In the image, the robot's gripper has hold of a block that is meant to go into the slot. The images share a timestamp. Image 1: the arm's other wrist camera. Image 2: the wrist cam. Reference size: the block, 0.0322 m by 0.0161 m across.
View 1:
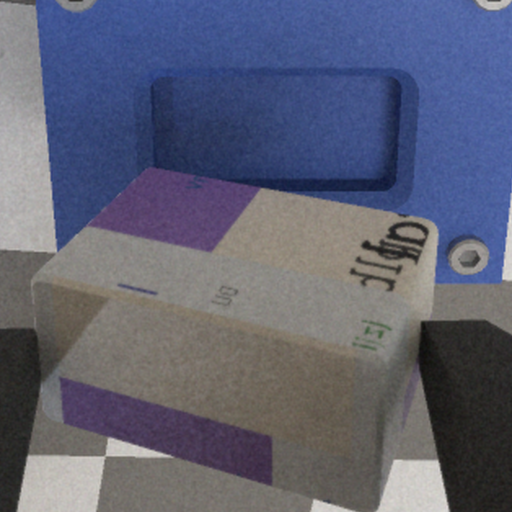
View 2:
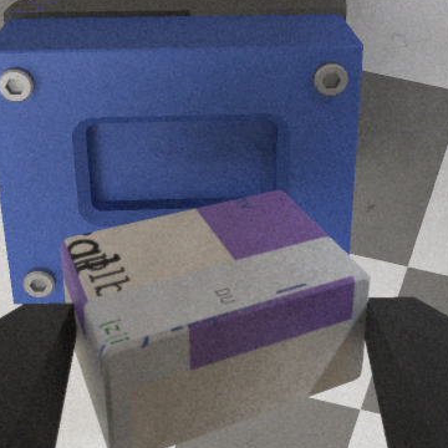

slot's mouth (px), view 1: (276, 142)
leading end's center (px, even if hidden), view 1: (282, 257)
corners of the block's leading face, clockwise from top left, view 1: (148, 168), (434, 222), (424, 350), (153, 286)
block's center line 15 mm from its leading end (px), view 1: (228, 341)
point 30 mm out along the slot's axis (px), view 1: (283, 273)
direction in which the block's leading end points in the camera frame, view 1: [0.36, -0.32, 0.88]
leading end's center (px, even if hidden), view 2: (180, 260)
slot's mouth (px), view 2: (183, 171)
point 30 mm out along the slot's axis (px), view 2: (179, 274)
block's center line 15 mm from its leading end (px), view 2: (222, 327)
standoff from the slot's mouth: 27 mm
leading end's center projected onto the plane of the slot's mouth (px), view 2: (183, 171)
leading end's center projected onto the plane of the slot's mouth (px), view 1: (276, 142)
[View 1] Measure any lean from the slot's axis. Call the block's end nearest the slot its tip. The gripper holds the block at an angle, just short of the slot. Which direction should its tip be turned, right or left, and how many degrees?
Left, 21.0 degrees
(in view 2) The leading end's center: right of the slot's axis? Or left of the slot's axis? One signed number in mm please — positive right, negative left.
0
